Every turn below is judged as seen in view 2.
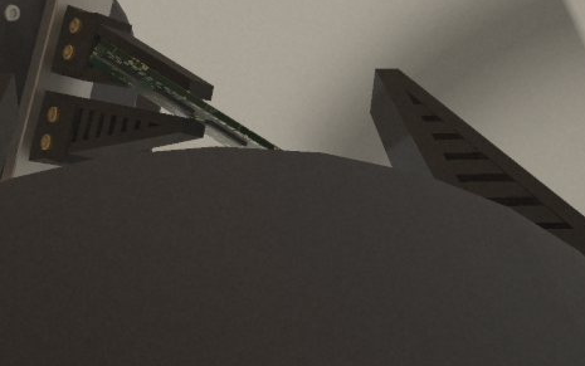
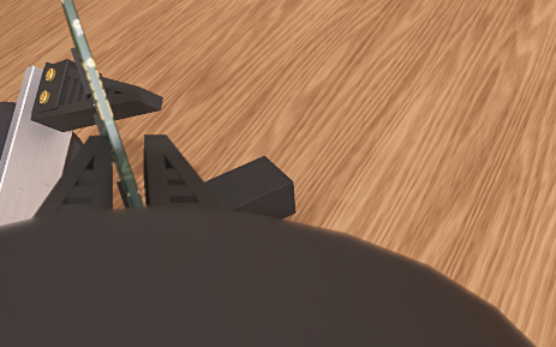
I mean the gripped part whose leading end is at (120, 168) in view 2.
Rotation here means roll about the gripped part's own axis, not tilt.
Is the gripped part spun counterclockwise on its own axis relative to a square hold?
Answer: Yes

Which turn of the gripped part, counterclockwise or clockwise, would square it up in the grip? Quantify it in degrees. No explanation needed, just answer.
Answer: Clockwise, 18 degrees
